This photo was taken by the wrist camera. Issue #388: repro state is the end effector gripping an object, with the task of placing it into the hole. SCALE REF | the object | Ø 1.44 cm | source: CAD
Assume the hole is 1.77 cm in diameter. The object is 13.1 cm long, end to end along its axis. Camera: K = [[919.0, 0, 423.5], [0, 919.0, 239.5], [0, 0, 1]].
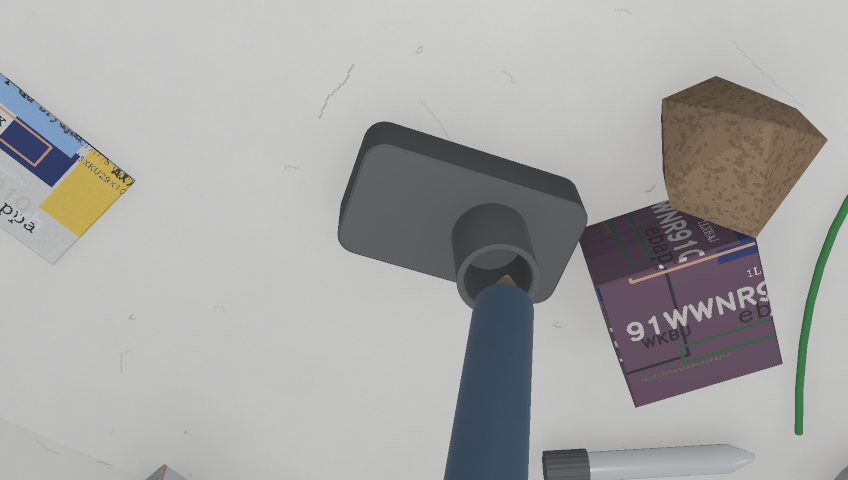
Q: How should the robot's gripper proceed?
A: Swing the object's back end 7.4° to the right and 8.4° away from the viewer, pivoting on its leading end. Shift the object 2.3 mm to the left and 1.2 mm away from the viewer. Then guide it straight in.
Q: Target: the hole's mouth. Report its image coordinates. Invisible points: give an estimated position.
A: (498, 280)
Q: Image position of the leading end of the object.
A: (506, 277)
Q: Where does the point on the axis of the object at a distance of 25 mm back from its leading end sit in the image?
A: (502, 322)
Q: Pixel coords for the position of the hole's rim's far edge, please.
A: (504, 308)
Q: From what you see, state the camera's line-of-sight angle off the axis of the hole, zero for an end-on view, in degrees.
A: 32.2
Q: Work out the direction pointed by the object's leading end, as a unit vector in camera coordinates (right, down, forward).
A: [0.13, -0.38, 0.92]
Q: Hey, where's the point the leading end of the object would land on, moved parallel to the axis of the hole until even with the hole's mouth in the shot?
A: (506, 274)
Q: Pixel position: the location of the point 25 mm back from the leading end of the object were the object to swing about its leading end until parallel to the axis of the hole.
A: (518, 333)
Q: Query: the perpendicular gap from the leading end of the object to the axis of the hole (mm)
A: 2.6
